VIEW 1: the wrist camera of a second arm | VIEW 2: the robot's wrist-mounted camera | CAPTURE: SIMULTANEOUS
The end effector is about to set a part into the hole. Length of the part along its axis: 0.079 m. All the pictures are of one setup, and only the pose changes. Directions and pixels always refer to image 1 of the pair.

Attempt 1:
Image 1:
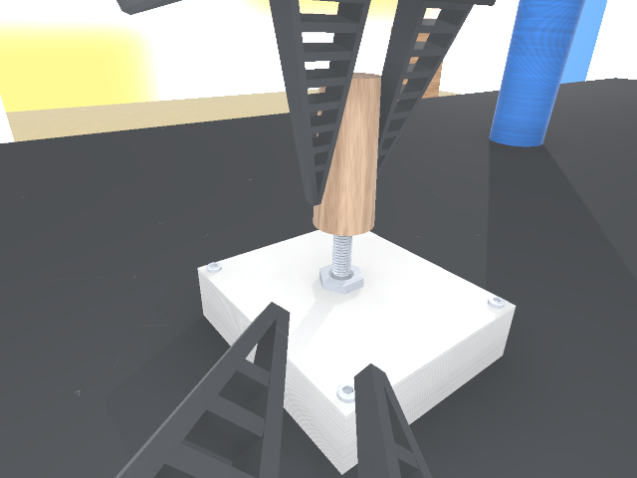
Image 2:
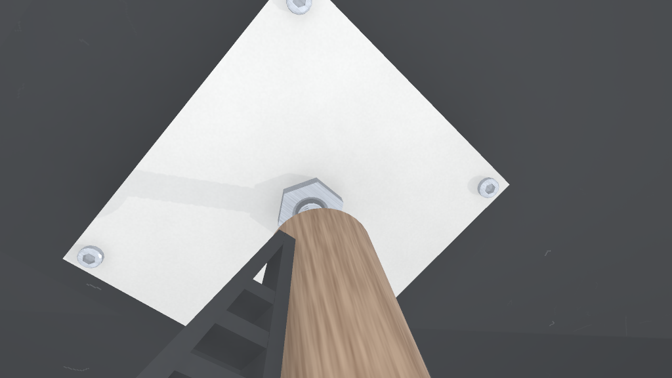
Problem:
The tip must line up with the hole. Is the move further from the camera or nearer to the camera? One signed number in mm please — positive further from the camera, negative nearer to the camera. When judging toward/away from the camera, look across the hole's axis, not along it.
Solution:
0.0
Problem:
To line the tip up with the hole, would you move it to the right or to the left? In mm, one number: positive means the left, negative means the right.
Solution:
0.0
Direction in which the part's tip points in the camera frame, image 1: [-0.02, 0.89, 0.45]

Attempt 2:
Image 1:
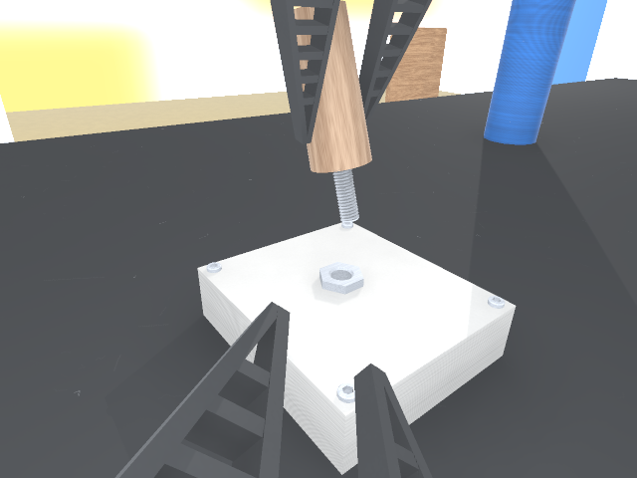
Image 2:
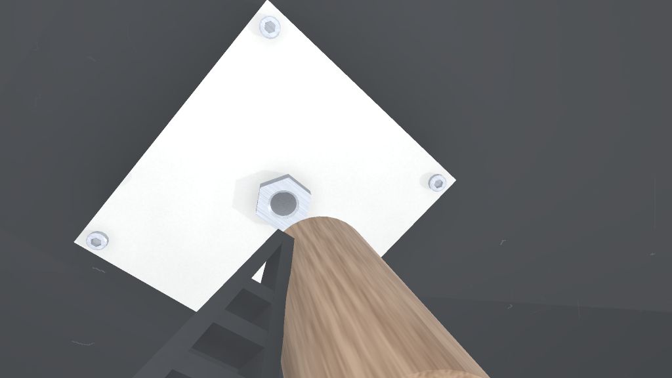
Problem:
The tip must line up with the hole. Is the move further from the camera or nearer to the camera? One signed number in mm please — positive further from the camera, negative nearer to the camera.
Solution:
-5.5
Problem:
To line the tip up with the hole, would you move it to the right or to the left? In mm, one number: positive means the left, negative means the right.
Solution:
+2.6
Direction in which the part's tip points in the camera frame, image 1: [0.17, 0.92, 0.35]

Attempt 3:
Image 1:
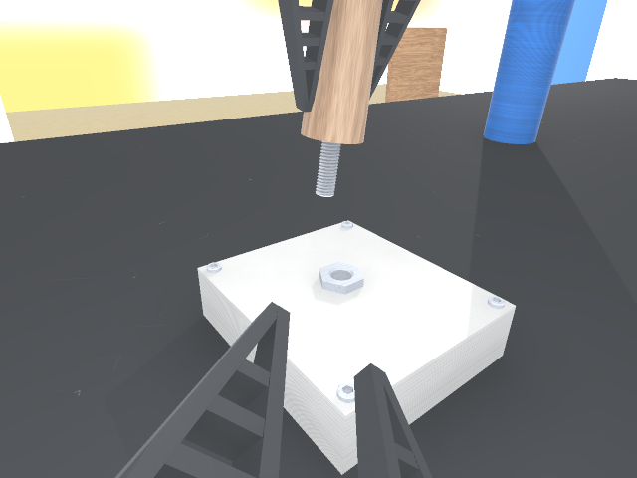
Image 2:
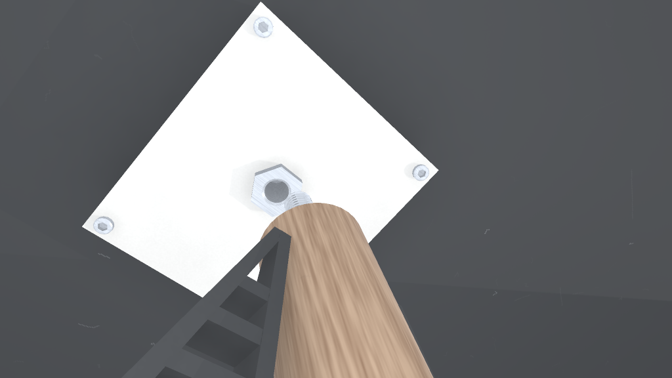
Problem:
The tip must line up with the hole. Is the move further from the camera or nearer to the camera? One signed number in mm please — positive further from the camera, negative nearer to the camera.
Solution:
-7.3
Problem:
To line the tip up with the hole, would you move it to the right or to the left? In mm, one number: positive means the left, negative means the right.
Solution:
-8.1
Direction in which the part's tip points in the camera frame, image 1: [-0.13, 0.91, 0.39]
